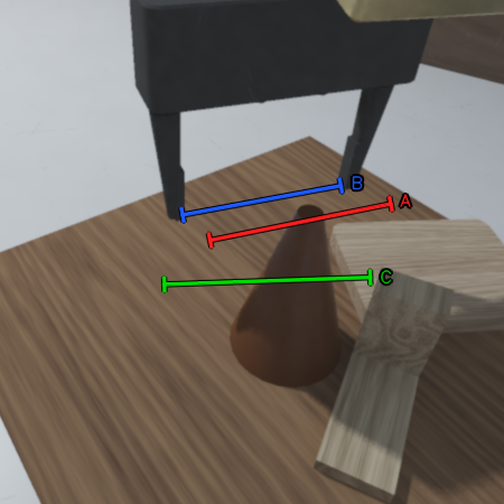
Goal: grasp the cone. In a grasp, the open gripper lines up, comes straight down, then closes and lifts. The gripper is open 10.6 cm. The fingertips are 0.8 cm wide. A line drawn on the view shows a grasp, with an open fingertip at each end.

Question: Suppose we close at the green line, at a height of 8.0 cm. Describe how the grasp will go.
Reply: The fingers miss it, and close on air.
